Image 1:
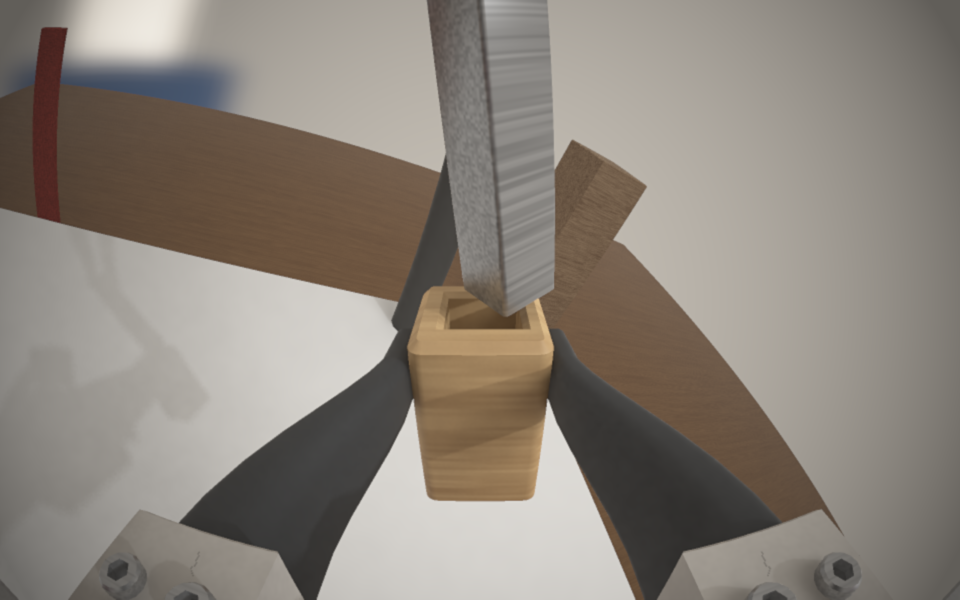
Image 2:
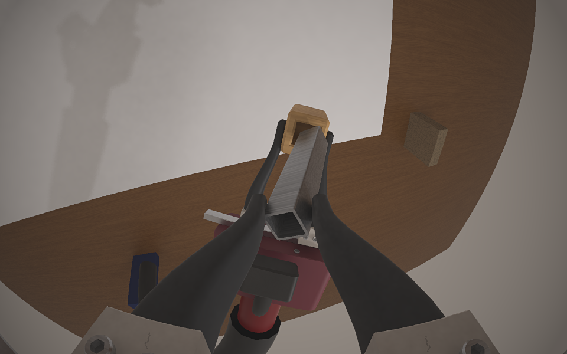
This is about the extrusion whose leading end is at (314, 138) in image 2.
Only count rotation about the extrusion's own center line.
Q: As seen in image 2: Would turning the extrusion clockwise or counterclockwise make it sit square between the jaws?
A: Clockwise

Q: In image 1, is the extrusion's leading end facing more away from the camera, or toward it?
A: Away
